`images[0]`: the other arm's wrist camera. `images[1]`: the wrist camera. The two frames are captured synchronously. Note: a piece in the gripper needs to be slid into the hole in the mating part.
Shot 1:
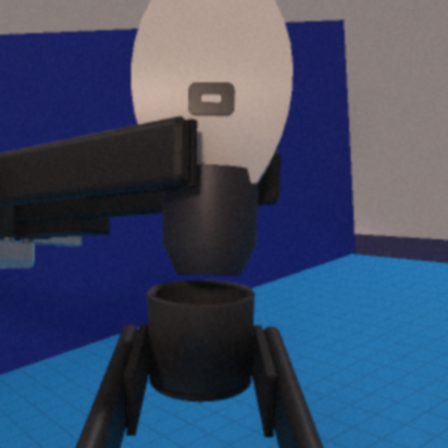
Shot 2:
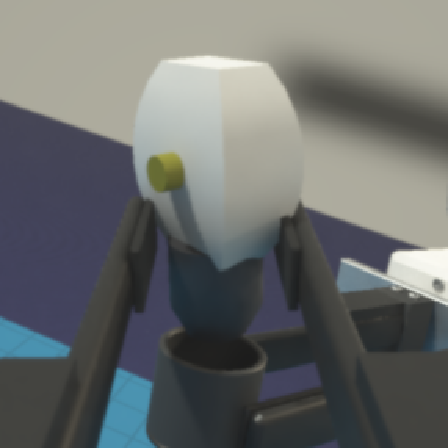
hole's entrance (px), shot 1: (201, 291)
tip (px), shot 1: (209, 274)
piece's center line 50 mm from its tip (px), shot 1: (212, 54)
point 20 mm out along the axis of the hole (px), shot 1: (201, 207)
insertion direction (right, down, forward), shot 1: [-0.01, 0.94, 0.34]
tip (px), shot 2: (216, 326)
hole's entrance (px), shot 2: (213, 347)
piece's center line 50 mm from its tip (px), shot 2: (213, 123)
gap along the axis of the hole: 0.44 cm
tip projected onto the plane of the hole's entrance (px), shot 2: (213, 343)
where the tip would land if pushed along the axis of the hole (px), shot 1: (208, 292)
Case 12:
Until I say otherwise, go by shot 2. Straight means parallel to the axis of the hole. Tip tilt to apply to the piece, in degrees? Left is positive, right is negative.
+10°
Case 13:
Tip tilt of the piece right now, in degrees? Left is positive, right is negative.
-10°
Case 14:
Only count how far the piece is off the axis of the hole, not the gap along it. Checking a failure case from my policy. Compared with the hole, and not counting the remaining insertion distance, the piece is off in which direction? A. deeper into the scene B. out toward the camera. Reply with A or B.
A
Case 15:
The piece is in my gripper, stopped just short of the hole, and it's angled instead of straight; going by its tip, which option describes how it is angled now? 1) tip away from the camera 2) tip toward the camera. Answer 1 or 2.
1
